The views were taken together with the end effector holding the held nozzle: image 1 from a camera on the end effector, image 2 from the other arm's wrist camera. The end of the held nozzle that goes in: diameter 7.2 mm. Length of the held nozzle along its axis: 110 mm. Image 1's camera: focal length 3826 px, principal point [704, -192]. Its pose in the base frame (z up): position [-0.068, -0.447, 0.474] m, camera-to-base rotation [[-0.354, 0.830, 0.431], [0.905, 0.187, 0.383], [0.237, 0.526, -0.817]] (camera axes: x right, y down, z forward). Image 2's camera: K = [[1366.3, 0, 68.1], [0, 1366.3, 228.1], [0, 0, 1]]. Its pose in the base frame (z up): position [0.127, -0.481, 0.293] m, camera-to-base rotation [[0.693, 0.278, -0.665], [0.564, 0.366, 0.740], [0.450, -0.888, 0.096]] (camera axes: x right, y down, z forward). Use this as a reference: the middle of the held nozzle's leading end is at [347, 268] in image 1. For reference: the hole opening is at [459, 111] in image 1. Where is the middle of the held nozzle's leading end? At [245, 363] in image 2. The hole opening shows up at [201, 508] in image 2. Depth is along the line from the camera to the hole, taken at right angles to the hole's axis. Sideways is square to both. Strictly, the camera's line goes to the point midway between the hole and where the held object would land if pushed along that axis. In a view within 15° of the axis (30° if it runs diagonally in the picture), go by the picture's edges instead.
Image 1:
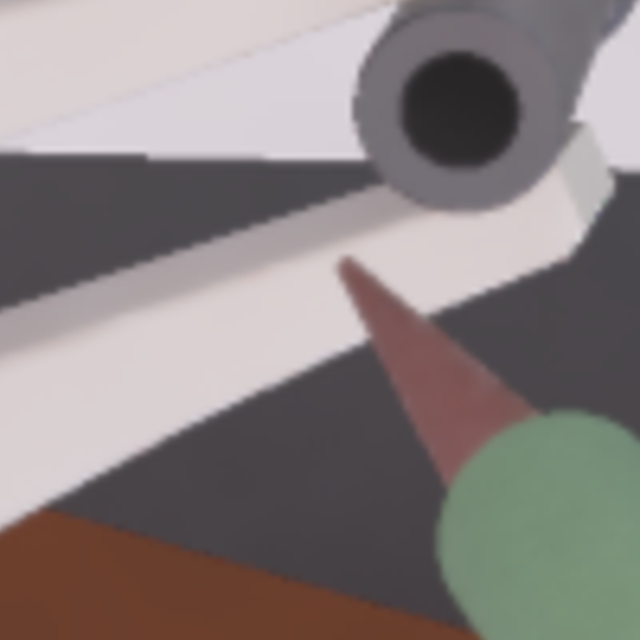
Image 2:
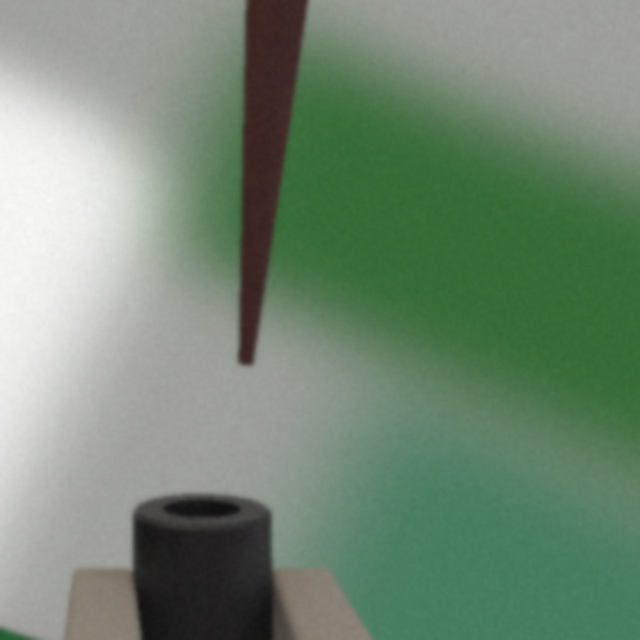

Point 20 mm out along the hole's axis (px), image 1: [417, 196]
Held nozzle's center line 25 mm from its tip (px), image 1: [451, 398]
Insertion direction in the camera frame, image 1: [0.06, -0.17, 0.98]
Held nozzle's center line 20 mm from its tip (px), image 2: [263, 160]
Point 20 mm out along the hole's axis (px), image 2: [199, 302]
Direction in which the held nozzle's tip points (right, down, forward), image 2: [-0.12, 0.95, -0.30]
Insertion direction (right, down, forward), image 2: [0.01, 1.00, 0.03]
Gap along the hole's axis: 15 mm
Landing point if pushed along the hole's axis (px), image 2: [247, 525]
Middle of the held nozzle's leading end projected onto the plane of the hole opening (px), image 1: [382, 200]

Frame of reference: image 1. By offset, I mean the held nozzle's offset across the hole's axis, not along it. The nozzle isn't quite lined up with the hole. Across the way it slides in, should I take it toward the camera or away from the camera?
toward

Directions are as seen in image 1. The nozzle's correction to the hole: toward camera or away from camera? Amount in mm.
Toward camera, 7 mm.

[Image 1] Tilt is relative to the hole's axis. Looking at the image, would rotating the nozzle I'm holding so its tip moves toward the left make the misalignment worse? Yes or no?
Yes

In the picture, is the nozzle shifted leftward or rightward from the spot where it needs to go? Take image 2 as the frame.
It's shifted rightward.

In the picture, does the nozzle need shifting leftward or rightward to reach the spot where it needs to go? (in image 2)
It needs shifting leftward.
